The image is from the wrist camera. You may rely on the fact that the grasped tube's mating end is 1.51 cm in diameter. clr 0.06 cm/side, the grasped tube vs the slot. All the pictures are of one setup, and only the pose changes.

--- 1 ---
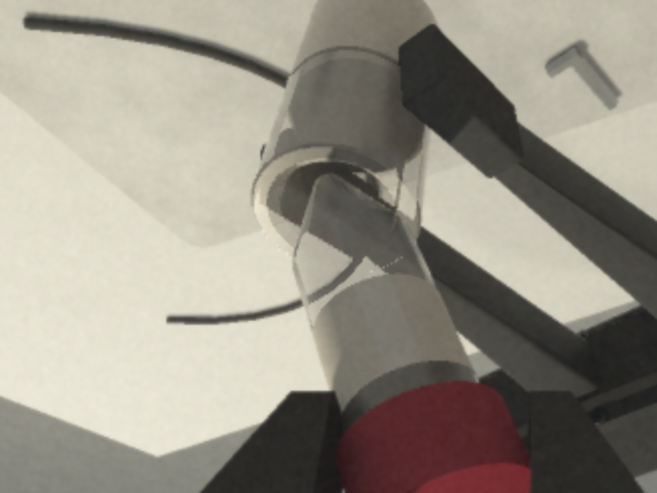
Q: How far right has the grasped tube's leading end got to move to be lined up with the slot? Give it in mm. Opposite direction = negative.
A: 2
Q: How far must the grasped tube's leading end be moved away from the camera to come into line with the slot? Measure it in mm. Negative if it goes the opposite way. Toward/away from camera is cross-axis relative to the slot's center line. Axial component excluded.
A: 6

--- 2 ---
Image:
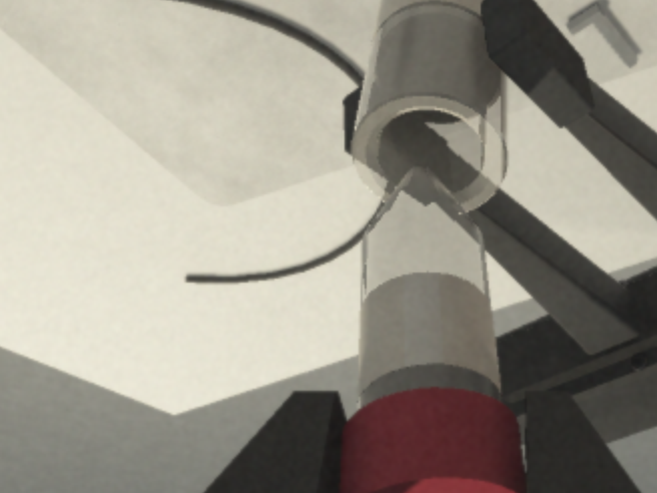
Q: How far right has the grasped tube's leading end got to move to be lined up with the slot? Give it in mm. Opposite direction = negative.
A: 1
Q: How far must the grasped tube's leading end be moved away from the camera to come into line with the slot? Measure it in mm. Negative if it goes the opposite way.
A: 6

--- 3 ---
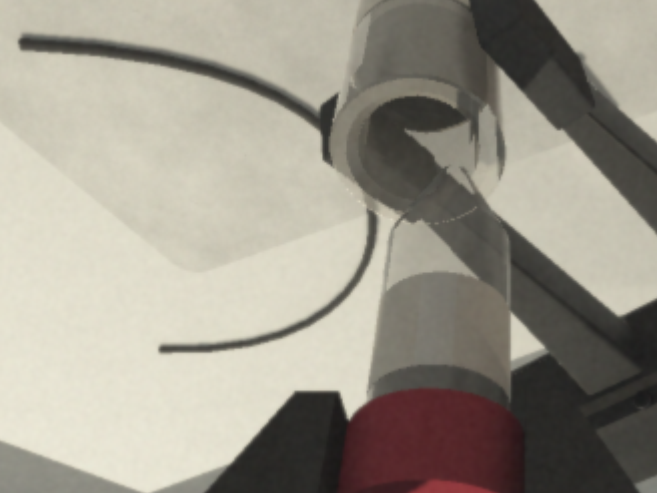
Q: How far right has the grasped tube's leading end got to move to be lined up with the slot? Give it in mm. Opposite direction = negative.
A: -5
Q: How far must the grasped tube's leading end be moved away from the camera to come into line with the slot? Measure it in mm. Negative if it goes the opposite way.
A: -2

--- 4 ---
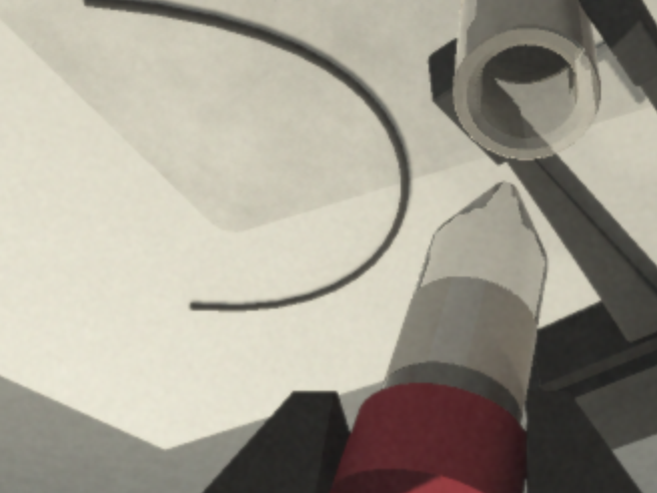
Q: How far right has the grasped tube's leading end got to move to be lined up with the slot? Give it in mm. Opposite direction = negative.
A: 3
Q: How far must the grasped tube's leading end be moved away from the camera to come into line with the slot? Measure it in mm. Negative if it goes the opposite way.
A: 0
